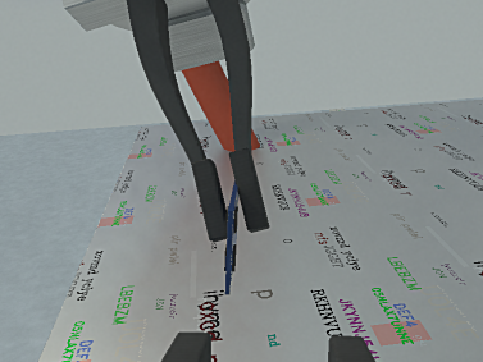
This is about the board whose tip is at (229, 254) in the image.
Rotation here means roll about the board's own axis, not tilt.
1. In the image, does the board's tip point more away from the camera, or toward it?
toward

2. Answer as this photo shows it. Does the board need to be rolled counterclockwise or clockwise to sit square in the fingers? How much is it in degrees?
counterclockwise, 19 degrees

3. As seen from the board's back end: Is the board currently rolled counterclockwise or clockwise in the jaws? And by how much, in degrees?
counterclockwise, 19 degrees
